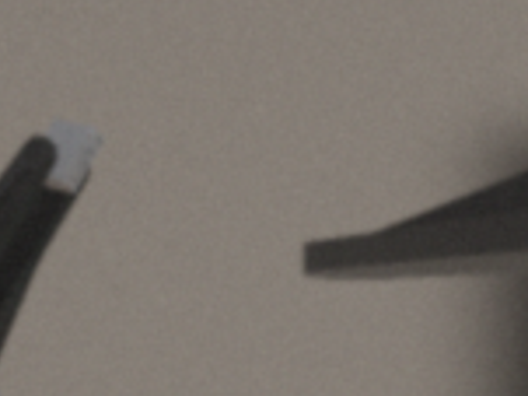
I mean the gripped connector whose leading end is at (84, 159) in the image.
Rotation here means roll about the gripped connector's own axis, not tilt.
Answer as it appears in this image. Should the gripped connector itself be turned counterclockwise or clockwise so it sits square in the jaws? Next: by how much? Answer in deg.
counterclockwise, 15°

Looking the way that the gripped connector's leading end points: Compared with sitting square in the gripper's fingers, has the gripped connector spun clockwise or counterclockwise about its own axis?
counterclockwise

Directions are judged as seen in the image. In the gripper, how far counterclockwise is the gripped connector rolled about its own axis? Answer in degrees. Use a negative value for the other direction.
-15
